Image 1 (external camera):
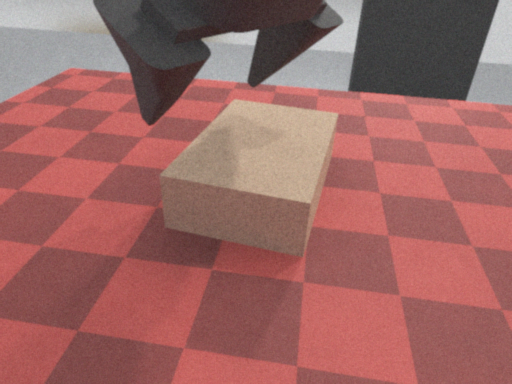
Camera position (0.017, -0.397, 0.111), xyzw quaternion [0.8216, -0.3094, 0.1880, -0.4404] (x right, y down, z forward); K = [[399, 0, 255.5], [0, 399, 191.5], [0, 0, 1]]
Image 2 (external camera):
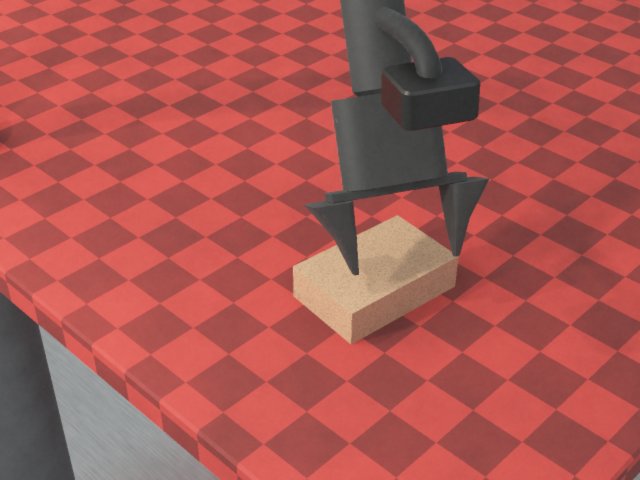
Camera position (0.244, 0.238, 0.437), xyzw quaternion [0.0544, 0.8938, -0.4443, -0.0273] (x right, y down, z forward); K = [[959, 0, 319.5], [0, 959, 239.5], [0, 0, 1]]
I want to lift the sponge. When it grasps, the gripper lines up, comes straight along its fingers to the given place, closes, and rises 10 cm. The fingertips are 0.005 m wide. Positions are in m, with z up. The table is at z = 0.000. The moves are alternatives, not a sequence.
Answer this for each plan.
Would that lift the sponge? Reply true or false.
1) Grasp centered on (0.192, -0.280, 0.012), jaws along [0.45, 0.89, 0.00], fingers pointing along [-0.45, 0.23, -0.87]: false
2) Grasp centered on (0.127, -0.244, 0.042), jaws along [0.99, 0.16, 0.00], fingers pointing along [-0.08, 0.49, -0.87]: false
